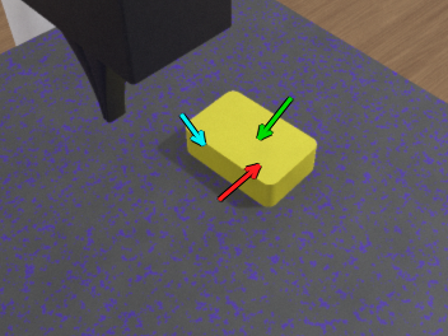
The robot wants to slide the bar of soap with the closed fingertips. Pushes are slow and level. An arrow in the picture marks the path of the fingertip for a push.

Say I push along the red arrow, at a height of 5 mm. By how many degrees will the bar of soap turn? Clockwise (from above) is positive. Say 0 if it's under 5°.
-18
